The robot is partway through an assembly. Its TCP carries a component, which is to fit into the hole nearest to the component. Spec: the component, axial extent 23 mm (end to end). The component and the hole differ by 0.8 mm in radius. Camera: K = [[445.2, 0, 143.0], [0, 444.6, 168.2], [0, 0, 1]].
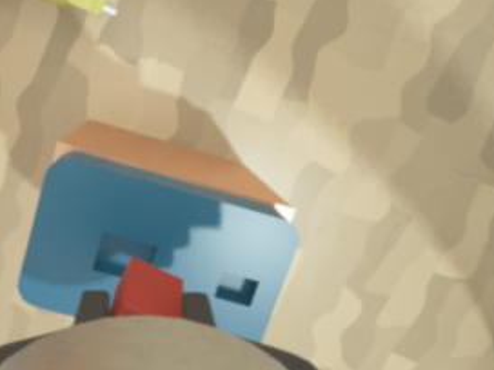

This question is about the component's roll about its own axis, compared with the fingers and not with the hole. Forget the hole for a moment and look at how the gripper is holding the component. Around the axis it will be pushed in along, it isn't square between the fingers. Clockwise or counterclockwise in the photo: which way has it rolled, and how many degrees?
clockwise, 24 degrees
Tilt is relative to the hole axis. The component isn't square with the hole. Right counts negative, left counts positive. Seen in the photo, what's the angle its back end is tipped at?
4°
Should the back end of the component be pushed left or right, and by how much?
Right, 4°
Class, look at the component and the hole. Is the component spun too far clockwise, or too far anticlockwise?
clockwise
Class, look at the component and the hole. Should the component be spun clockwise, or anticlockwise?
anticlockwise
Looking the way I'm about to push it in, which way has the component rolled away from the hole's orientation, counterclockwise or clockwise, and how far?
Clockwise, 9°.
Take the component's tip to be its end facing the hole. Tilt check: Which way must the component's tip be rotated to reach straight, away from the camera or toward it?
The tip must be rotated 8° away from the camera.
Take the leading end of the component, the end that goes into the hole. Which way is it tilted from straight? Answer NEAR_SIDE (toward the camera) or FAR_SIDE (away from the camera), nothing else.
NEAR_SIDE
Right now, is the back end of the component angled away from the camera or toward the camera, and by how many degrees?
Away from the camera, 8 degrees
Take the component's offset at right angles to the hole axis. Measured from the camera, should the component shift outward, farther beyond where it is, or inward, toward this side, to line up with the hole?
Inward
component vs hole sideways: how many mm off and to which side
8.0 mm, right
